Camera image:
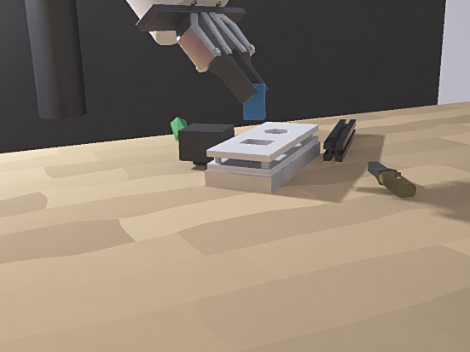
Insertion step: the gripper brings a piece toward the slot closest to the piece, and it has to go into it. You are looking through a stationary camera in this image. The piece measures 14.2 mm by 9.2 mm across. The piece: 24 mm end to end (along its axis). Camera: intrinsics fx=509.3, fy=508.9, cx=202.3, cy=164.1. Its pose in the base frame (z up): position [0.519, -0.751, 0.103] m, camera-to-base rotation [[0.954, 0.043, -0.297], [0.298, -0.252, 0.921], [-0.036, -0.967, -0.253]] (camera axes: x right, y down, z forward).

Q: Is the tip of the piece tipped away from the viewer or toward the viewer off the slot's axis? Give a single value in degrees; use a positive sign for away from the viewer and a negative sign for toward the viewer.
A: 0
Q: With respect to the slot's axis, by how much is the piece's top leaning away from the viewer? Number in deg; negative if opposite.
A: 0
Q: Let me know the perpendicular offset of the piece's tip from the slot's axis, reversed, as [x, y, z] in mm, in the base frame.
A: [1.0, 2.7, 0.0]
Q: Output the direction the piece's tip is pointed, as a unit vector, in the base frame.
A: [0.00, 0.00, -1.00]
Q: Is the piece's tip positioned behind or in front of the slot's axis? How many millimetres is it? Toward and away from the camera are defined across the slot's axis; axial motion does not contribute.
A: Hard to tell from this view: probably between 6.0 mm in front and 8.0 mm behind. I'd look again from closer, or from another side.
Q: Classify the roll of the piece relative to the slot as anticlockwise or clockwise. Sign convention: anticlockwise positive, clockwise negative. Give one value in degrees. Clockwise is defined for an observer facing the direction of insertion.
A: 14
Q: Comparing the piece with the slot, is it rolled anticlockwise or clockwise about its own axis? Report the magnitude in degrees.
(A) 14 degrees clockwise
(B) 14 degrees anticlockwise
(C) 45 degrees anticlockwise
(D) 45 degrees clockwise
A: B
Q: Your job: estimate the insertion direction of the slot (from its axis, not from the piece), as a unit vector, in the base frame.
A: [0.00, 0.00, -1.00]
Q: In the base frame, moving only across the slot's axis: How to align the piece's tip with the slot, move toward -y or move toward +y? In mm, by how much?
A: Hard to tell from this view: probably between 4.0 mm -y and 7.0 mm +y. I'd look again from closer, or from another side.
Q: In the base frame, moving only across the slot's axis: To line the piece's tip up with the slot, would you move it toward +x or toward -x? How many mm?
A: +x, 1.0 mm
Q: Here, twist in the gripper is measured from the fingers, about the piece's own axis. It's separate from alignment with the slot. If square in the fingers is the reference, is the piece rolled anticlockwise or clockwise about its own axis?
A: anticlockwise
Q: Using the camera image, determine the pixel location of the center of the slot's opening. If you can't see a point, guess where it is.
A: (256, 142)
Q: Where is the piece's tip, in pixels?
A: (254, 119)
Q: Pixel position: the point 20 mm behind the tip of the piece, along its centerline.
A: (254, 90)
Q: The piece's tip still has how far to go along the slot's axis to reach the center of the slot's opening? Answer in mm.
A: 16.9 mm
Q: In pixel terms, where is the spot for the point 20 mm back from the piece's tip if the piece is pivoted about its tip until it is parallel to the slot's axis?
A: (254, 90)
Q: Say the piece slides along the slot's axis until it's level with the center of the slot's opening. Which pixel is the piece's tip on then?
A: (254, 142)
